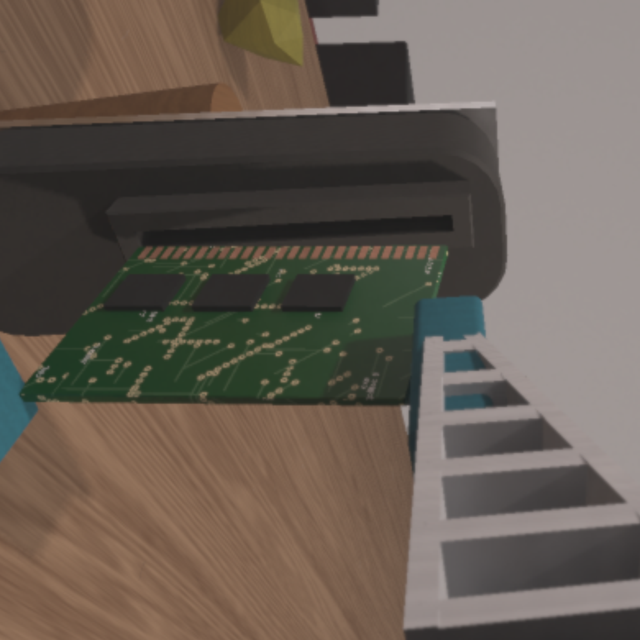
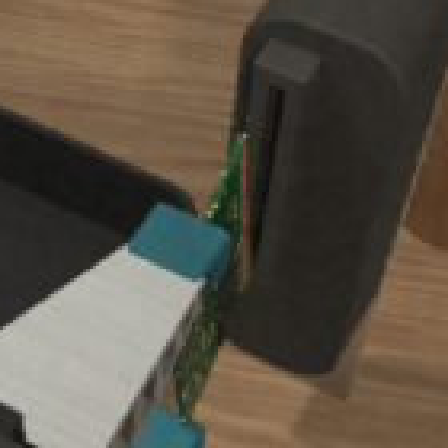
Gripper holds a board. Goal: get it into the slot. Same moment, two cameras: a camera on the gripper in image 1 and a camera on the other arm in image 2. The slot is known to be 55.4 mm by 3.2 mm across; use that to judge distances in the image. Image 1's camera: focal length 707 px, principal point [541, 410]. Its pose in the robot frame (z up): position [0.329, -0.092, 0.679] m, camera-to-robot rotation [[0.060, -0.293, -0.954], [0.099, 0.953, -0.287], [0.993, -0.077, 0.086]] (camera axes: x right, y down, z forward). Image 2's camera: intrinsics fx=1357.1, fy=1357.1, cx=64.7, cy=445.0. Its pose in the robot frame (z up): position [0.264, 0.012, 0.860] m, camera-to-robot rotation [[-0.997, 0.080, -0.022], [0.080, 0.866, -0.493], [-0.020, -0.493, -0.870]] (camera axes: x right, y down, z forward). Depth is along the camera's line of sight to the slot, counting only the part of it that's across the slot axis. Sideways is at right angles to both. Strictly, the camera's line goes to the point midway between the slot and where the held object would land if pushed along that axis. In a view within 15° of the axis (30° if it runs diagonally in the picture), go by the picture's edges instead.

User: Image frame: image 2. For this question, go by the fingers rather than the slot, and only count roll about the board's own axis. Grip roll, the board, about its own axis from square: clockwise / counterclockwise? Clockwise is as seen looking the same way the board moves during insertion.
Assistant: counterclockwise
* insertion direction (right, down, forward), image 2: [0.50, -0.76, 0.42]
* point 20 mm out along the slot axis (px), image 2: [215, 257]
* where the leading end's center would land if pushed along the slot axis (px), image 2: [261, 186]
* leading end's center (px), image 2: [244, 212]
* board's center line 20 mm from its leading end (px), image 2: [208, 298]
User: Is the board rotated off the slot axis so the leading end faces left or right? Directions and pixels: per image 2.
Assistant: left
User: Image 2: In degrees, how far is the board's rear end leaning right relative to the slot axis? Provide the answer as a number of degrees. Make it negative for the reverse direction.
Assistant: +9
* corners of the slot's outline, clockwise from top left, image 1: [134, 231], [452, 214], [453, 231], [140, 248]
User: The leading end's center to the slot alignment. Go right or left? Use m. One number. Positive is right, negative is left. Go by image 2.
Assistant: +0.0002
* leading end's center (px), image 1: [292, 249]
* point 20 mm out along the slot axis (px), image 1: [278, 284]
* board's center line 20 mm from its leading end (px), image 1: [252, 322]
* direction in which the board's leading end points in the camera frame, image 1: [0.06, -0.71, 0.70]
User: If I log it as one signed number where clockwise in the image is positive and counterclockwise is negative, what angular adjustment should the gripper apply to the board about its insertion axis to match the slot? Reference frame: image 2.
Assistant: 2°
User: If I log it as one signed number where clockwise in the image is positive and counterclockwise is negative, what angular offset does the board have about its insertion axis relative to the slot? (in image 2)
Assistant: -2°
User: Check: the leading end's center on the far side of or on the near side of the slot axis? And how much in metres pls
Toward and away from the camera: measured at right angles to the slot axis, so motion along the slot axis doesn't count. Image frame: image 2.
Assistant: 0.0002 m to the near side
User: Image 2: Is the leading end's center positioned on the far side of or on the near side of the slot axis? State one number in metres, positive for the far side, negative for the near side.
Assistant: -0.0002
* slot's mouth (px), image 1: [298, 231]
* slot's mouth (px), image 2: [261, 187]
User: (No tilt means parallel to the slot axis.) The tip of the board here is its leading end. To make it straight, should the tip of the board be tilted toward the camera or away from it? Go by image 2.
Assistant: The tip should be tilted 8° away from the camera.
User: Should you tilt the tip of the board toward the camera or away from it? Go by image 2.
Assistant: away
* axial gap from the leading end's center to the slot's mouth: 0.0076 m
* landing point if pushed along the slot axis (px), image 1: [299, 231]
